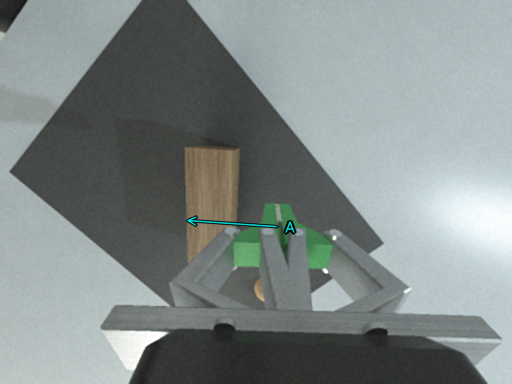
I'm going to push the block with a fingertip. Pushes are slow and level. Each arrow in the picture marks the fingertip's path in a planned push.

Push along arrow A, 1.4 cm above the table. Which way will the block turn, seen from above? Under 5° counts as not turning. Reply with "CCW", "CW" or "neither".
CW
